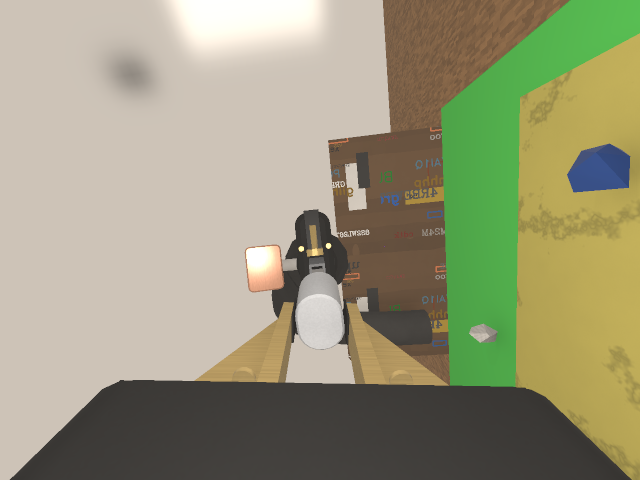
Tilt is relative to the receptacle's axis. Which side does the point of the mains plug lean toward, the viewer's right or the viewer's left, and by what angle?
The viewer's right, 2°

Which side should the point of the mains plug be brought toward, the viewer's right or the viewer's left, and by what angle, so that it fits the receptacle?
The viewer's left, 2°

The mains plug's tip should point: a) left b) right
a

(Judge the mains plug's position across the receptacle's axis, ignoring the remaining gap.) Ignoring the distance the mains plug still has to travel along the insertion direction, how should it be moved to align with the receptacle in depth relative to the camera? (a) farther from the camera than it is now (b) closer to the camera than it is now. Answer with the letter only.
a

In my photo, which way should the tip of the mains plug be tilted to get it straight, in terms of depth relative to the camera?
Away from the camera

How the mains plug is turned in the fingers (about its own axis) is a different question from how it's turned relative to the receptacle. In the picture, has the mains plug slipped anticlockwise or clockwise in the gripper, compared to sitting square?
anticlockwise
